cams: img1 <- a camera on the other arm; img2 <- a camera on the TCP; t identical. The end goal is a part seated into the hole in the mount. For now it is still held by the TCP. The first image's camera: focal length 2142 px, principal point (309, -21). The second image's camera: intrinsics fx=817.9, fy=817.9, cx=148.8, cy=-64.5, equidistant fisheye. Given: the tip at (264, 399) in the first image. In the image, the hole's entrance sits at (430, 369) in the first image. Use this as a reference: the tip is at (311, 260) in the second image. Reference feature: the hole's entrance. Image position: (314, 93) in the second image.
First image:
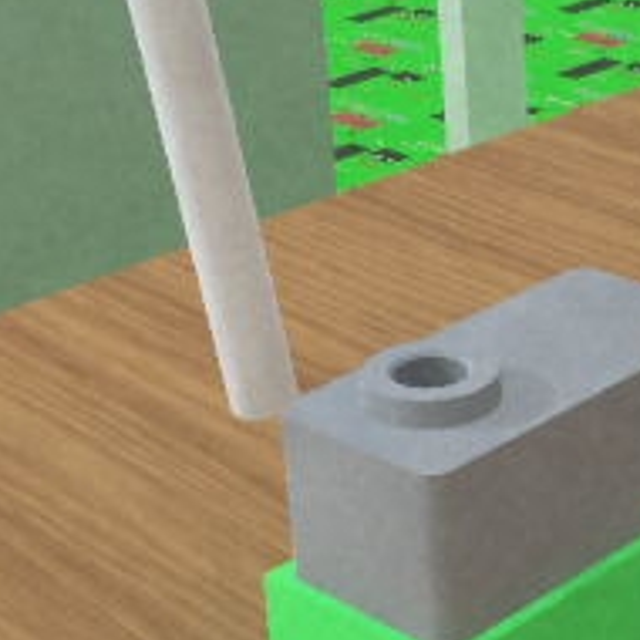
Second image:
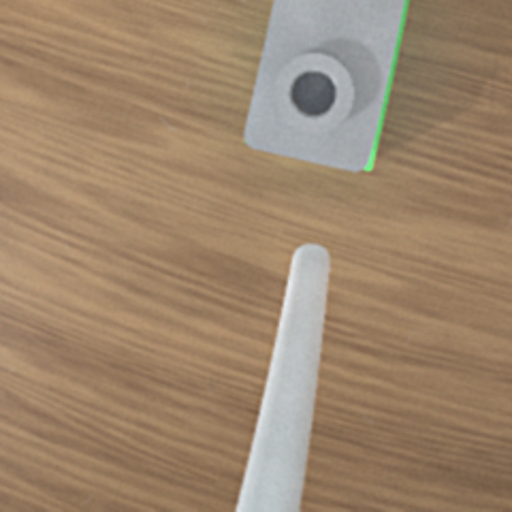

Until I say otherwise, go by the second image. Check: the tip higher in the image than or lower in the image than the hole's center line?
lower
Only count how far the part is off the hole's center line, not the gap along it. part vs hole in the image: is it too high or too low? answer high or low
low
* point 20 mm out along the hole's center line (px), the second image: (309, 96)
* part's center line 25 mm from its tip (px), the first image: (228, 251)
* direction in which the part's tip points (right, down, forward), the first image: [0.19, 0.89, 0.41]
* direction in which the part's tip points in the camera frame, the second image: [0.24, -0.05, 0.97]
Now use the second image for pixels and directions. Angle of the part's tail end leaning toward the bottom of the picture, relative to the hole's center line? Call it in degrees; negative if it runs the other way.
+12
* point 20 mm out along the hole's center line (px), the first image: (422, 252)
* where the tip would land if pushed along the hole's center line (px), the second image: (314, 248)
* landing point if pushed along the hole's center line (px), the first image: (272, 489)
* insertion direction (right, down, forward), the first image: [0.08, 0.96, 0.25]
